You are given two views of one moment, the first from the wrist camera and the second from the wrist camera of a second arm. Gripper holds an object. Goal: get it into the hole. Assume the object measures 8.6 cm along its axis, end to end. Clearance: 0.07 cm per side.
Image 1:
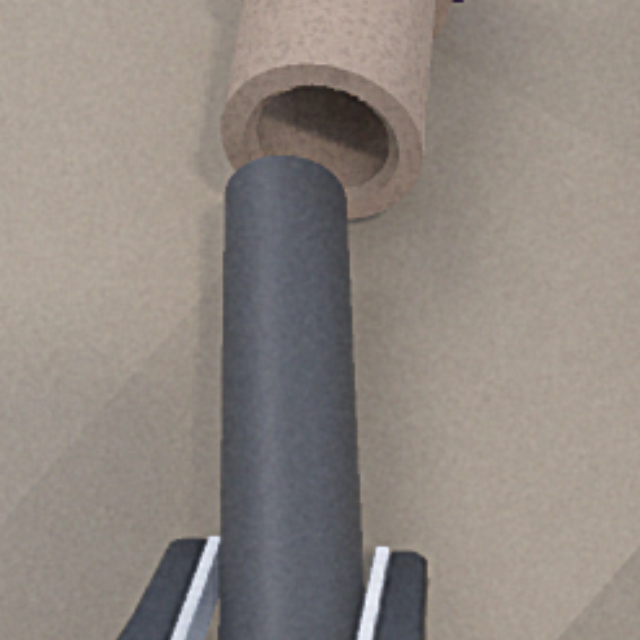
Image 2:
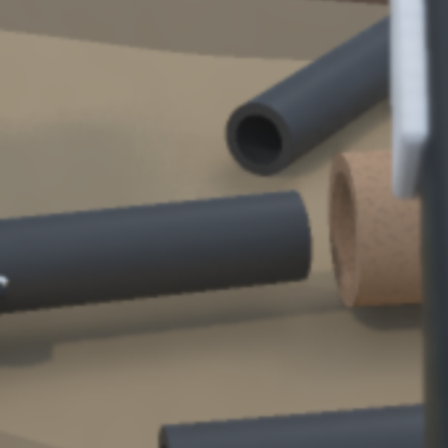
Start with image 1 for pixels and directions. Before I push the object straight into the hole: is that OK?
Not yet. Tilt the object's tail end 7° left, pivoting on its tip. Shift the object 3.2 mm right and 2.9 mm closer to the camera. Then guide it straight in.
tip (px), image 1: (286, 201)
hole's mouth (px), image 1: (322, 147)
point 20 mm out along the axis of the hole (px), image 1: (304, 286)
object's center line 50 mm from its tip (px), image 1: (292, 599)
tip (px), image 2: (298, 235)
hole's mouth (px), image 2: (343, 229)
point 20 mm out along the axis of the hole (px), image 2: (211, 237)
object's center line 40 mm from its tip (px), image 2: (36, 262)
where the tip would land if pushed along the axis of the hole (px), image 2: (338, 233)
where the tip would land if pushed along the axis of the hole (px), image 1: (292, 160)
